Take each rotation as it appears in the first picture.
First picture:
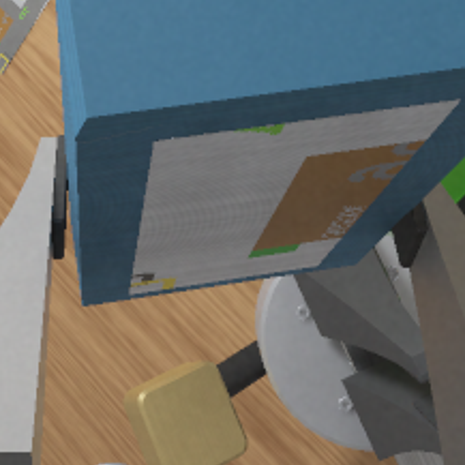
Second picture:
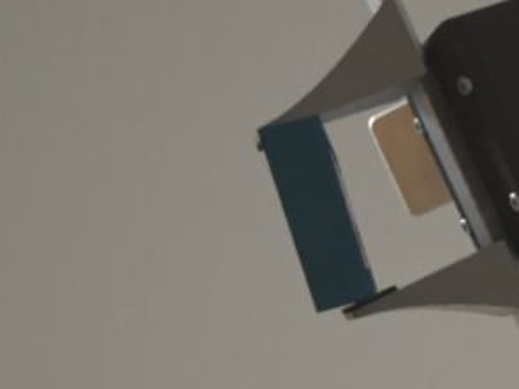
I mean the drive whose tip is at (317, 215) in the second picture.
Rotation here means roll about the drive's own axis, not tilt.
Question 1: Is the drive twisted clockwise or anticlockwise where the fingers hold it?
anticlockwise

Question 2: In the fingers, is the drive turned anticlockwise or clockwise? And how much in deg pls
anticlockwise, 10°
